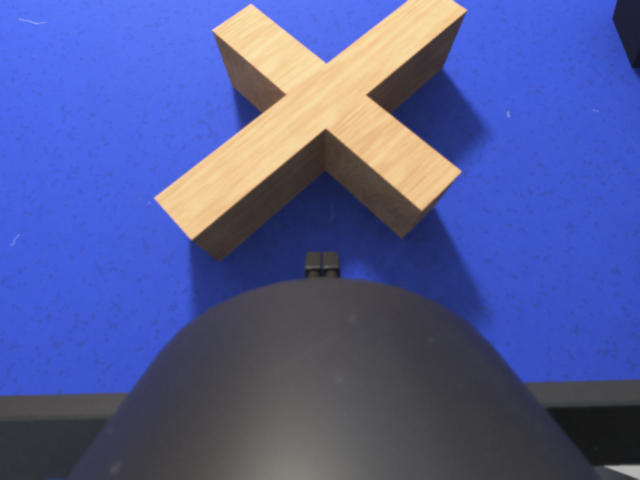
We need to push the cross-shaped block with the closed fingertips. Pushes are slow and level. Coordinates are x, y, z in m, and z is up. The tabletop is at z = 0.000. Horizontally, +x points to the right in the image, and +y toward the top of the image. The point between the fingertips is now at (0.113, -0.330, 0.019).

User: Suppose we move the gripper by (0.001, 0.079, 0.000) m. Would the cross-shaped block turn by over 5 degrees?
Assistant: No

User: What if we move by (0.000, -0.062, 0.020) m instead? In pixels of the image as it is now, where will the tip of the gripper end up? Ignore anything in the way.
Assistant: (322, 464)

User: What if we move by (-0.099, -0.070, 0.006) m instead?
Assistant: (19, 478)

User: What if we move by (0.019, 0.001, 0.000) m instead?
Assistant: (369, 267)

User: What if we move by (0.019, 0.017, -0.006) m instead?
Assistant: (366, 236)

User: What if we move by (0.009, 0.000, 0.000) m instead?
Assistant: (345, 270)
